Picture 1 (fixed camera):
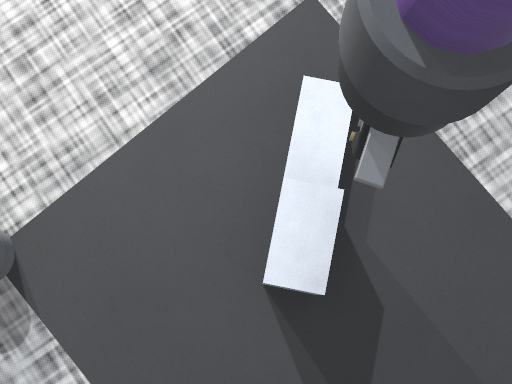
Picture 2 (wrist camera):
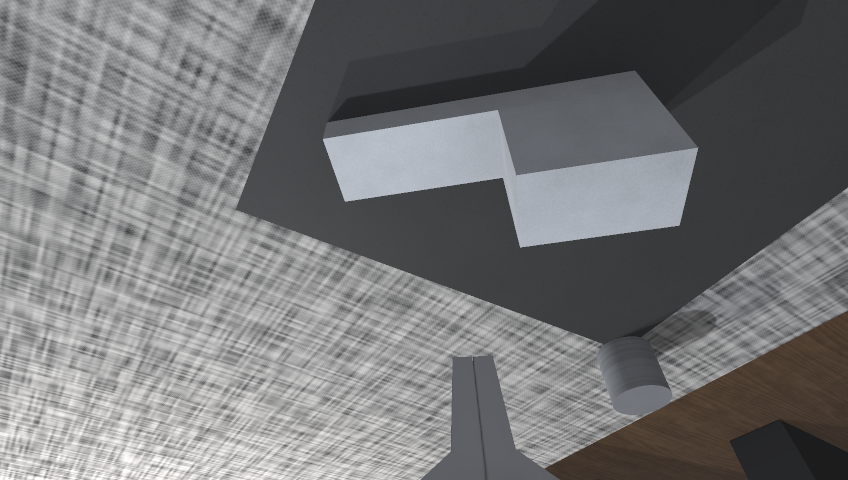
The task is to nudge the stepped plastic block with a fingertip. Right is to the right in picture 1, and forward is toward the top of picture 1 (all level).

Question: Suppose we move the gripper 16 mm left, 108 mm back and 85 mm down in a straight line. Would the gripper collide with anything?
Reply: No.
